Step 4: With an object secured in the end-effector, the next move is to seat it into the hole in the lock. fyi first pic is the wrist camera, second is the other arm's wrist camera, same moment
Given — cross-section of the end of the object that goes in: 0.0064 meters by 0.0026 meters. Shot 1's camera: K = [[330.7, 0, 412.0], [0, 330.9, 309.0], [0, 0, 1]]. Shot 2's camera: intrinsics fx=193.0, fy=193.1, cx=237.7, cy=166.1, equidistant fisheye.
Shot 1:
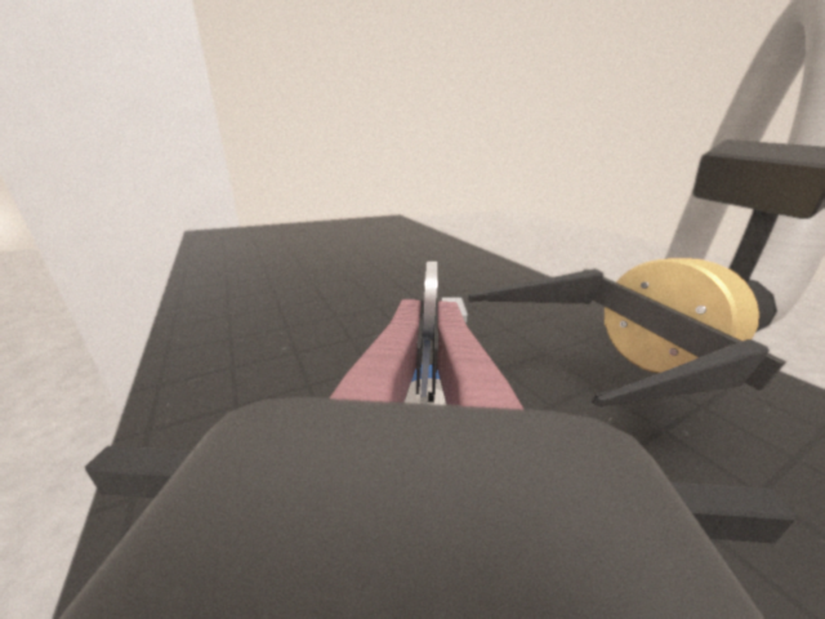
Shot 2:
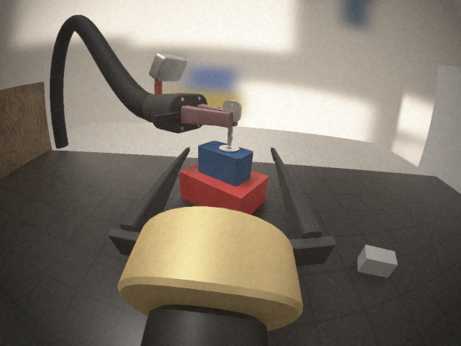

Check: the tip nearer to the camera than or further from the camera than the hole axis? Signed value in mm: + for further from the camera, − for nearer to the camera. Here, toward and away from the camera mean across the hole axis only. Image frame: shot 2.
3.6

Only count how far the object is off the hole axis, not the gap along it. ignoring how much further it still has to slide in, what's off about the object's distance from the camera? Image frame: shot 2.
it's too far

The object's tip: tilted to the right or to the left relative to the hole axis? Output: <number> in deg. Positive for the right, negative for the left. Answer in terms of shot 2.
0

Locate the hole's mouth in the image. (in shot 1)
[431, 397]

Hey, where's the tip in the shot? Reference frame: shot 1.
[423, 397]

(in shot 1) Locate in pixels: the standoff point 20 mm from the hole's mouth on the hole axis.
[433, 358]

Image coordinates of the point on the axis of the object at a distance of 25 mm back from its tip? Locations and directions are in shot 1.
[426, 348]

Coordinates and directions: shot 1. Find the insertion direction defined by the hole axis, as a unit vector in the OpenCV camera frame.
[-0.02, 0.89, 0.45]

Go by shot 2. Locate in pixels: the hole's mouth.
[229, 147]

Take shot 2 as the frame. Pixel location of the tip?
[229, 146]

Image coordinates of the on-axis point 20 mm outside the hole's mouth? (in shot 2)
[230, 132]

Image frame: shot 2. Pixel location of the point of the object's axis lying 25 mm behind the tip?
[230, 127]

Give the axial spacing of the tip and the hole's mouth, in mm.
1.0 mm

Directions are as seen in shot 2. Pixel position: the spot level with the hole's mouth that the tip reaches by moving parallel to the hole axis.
[229, 147]

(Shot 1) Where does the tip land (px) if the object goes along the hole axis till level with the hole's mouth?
[423, 399]

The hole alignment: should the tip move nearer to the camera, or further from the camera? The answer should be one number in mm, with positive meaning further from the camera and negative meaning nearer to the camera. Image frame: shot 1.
1.6

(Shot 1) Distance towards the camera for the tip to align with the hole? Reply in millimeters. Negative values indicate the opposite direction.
-1.6
